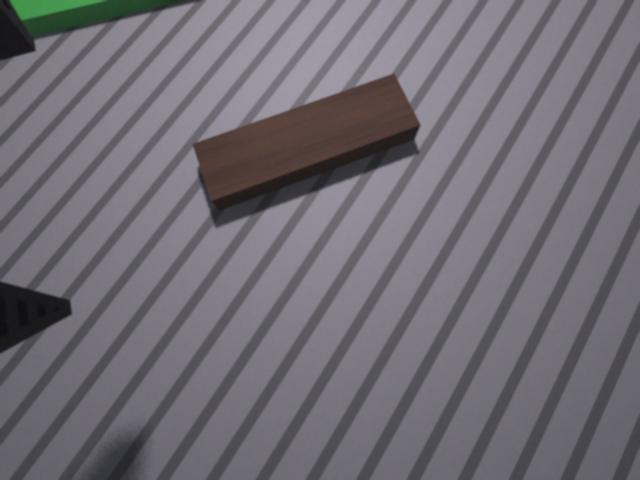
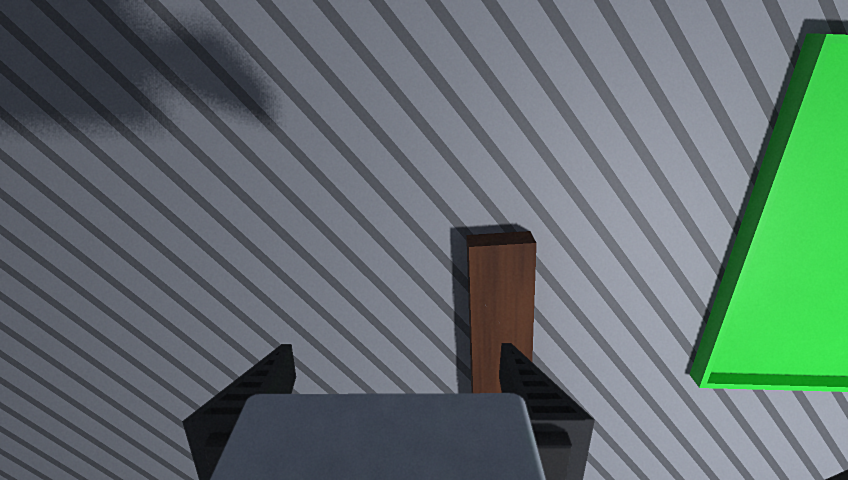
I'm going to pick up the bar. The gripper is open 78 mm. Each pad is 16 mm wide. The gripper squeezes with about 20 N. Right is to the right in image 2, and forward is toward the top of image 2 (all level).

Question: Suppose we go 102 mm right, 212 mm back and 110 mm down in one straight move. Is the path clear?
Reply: Yes
